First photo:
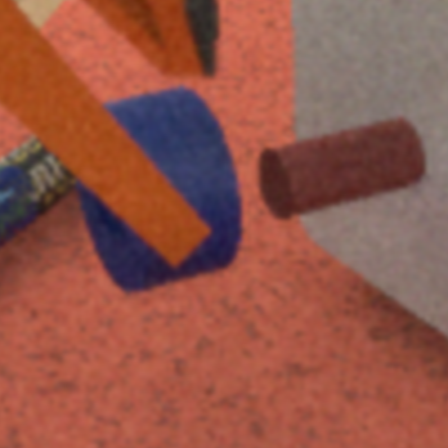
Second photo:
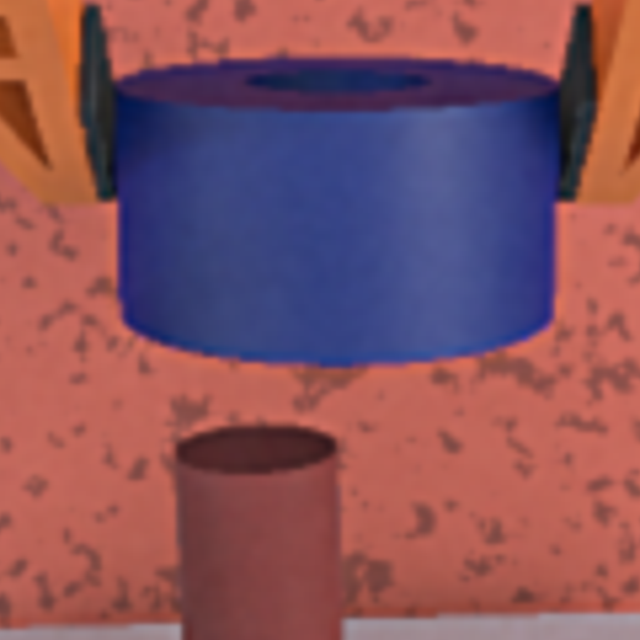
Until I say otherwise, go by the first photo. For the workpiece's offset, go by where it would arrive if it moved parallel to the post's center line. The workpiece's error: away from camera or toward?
Away from the camera.

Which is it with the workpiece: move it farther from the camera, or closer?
Move it closer to the camera, 6.0 mm.

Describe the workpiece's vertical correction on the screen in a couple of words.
Move it down

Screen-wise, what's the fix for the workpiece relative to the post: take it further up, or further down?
Take it further down on the screen.

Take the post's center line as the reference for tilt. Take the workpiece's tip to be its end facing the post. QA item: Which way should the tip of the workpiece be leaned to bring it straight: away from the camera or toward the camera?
The tip should be leaned 2° away from the camera.

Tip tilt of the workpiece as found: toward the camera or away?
As found, the tip is tilted 2° toward the camera.

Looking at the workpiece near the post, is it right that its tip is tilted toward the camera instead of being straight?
Yes
